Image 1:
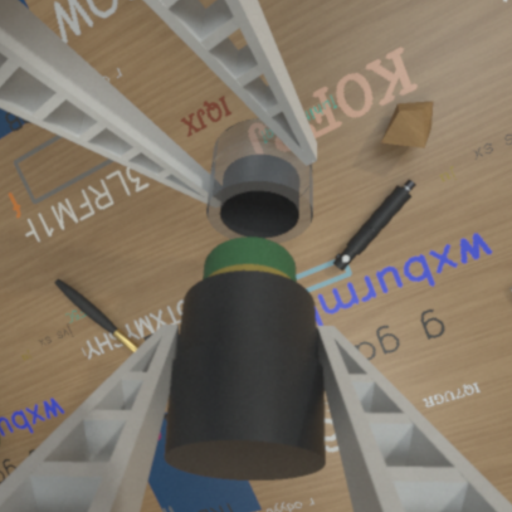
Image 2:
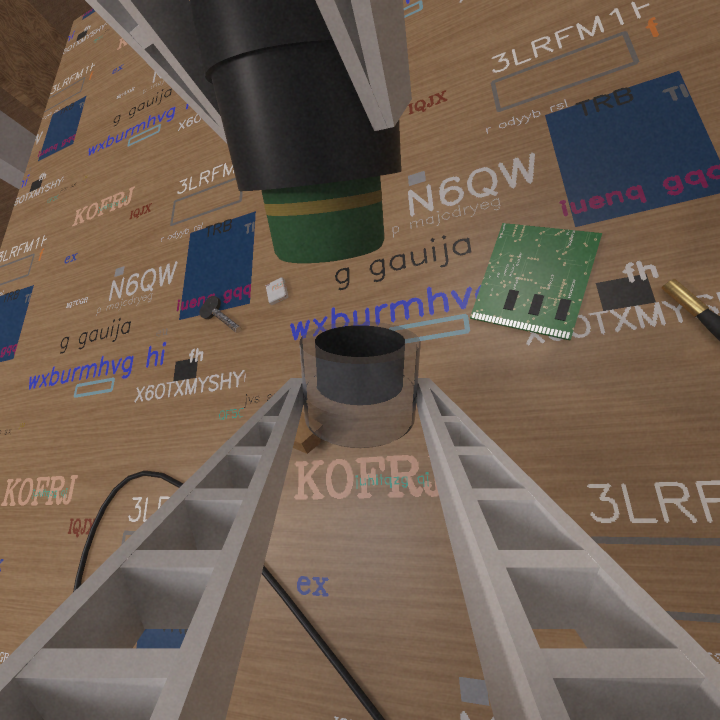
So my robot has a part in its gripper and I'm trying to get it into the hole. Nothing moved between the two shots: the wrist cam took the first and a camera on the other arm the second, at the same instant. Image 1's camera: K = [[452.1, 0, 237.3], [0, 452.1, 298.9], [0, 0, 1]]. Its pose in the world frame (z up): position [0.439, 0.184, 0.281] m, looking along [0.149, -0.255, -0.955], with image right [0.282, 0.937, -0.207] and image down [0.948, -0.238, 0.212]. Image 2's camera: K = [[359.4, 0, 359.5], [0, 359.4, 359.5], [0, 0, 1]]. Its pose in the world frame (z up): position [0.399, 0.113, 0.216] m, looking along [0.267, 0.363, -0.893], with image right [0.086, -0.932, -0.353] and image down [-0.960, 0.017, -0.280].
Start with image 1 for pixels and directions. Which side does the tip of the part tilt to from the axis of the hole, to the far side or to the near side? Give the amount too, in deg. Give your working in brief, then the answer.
If it were straight, the part would be seen about 60° from end-on
It's seen about 52° from end-on
Its tail end leans 60 - 52 = 8° to the near side, so its tip points to the far side
Answer: far side, 8 degrees
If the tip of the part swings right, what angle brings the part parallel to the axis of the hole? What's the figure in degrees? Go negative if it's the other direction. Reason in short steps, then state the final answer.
Tip at (249, 265)
50 mm back along its center line: (245, 423)
If it were straight, that would be at (240, 429)
The difference has a component of 4.9 px right
At about 3.87 px/mm, that's 4.9 / 3.87 = 1.3 mm
Its tail end leans asin(1.3 / 50) = 1° that way, so its tip points left
Answer: 1
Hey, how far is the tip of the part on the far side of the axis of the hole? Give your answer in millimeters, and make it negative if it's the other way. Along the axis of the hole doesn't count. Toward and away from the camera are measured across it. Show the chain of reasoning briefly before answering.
Image 1: tip at (249, 265), hole at (259, 216)
Image 2: tip at (330, 249), hole at (360, 339)
Let g be the gap along the axis, d the offset away from image 1's camera, and s the offset to the right in image 1
s ≈ -2.3 mm
In image 1 it looks 15.3 mm out along the axis: 0.81 g + 0.59 d = 15.3
In image 2 it looks -7.8 mm across the axis (right is positive): 0.62 d - 0.78 s = -7.8
Solving: g = 30.2 mm, d = -15.5 mm
Answer: -15.5
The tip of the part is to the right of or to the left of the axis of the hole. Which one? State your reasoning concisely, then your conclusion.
Tip at (249, 265), hole at (259, 216)
Gap along the axis ≈ 30.0 mm
Pushed straight in, it lands at (254, 189)
Its miss has a component of 6.5 px left
Scale that way ≈ 2.81 px/mm
Offset = 6.5 / 2.81 = 2.3 mm
Answer: left
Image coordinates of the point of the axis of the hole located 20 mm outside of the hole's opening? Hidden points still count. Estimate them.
(257, 262)
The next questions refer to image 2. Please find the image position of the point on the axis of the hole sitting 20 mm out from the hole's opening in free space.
(360, 278)
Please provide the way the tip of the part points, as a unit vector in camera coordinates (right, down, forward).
[0.10, 0.87, 0.48]
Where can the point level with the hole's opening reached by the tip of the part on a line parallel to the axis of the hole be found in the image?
(333, 355)
